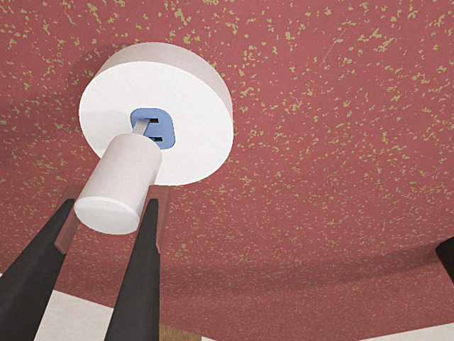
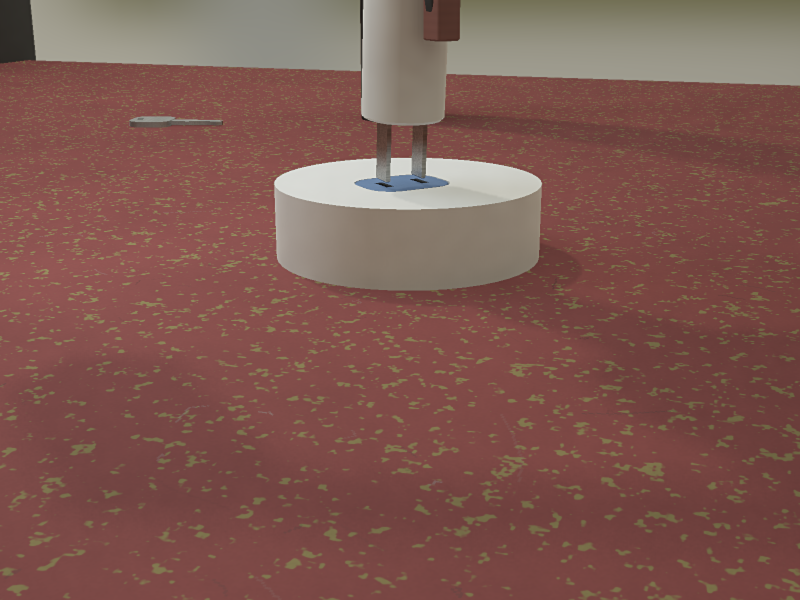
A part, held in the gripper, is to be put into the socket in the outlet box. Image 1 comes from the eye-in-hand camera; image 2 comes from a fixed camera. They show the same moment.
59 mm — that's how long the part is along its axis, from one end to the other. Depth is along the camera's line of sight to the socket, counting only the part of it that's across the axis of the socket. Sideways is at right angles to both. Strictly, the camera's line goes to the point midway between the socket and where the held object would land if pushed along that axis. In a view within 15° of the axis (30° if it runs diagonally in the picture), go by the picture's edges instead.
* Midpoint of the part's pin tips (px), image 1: (147, 129)
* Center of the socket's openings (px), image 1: (153, 130)
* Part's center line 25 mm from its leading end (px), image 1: (133, 160)
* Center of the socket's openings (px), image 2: (402, 182)
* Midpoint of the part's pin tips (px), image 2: (400, 178)
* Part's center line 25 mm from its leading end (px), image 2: (403, 98)
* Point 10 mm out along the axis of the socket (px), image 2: (402, 151)
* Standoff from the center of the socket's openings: 0.0020 m
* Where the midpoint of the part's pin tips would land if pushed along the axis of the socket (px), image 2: (400, 184)
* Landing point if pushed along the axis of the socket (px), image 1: (148, 127)
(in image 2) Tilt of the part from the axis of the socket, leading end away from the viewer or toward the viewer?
Away
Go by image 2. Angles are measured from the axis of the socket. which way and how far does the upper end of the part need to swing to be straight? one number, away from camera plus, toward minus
+3°
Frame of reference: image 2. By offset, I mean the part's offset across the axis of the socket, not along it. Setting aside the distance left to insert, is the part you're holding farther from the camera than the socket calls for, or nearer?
Nearer
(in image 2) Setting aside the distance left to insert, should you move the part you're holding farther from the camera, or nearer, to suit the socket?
Farther
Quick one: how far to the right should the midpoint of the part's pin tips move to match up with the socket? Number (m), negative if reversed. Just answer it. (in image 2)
+0.0004
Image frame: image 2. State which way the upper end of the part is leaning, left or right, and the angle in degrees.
Right, 2 degrees
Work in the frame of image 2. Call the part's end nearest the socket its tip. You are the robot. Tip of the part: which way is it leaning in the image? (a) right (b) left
b
